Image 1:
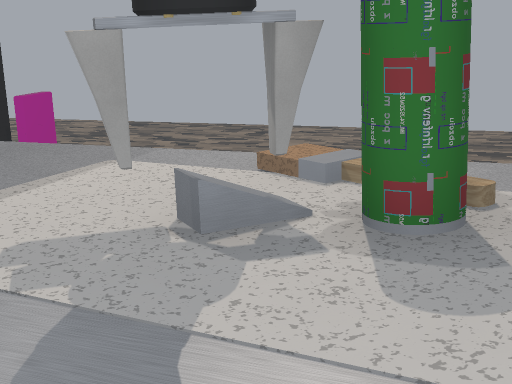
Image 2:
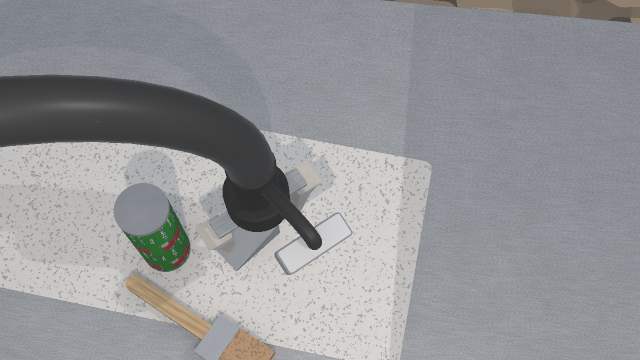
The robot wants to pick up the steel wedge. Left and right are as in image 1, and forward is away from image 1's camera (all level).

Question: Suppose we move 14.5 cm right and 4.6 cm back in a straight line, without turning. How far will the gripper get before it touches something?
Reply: About 2.4 cm
